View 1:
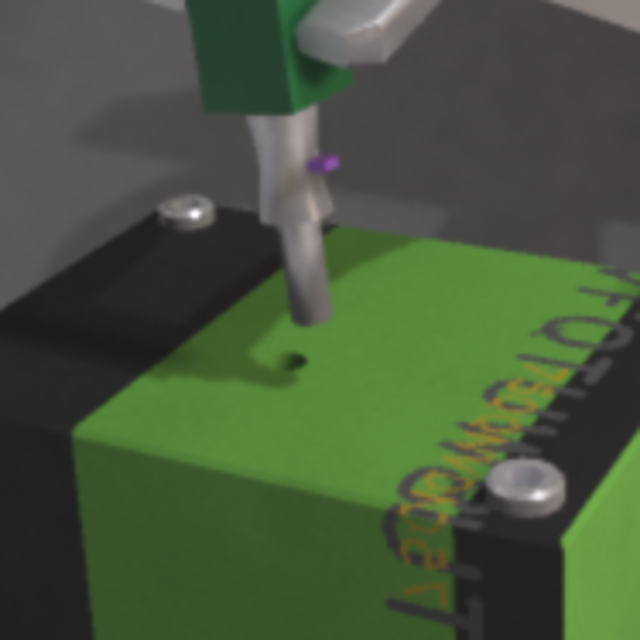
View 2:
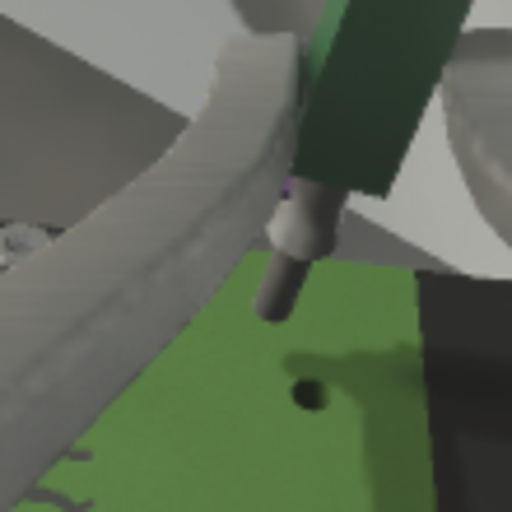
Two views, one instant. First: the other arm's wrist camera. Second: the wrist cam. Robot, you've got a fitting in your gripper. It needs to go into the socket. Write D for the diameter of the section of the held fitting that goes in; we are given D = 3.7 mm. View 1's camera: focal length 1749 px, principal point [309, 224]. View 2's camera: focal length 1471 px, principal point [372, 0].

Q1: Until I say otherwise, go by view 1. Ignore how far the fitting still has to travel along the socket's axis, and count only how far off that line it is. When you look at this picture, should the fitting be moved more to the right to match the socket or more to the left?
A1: left

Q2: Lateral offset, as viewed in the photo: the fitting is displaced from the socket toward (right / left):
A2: Right

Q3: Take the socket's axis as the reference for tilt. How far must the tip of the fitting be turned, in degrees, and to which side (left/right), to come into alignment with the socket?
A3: 5 degrees, left

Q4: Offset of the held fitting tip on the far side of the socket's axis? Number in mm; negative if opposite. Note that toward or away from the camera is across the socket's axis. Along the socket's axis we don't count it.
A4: -6

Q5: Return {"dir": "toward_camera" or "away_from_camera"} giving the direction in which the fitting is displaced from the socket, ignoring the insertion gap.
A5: {"dir": "toward_camera"}

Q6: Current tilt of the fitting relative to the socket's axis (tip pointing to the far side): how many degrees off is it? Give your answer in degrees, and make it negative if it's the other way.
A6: -5

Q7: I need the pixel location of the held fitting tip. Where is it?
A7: [312, 319]

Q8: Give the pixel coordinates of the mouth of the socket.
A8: [286, 361]

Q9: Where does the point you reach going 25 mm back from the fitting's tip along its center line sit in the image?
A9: [272, 49]

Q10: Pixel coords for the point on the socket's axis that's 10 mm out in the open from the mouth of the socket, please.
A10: [281, 265]

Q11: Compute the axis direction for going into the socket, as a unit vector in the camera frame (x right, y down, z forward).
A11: [0.05, 0.93, 0.38]

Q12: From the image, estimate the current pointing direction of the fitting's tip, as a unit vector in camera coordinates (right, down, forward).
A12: [0.14, 0.95, 0.29]

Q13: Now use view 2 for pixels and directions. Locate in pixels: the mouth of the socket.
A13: [311, 394]

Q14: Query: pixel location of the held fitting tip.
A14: [271, 308]

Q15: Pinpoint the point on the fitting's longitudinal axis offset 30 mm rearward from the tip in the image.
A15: [370, 64]

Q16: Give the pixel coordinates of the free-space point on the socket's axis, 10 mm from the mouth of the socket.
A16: [330, 319]

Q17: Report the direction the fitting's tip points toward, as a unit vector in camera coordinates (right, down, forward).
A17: [-0.31, 0.79, 0.54]

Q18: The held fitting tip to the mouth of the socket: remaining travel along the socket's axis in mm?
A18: 7 mm

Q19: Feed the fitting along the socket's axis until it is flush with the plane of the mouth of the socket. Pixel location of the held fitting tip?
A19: [260, 360]

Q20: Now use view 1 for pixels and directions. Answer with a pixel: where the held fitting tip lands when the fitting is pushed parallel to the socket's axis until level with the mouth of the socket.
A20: [315, 387]

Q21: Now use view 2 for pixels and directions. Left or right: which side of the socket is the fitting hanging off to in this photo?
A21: left

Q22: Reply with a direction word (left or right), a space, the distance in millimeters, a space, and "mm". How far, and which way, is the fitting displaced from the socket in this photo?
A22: left 6 mm
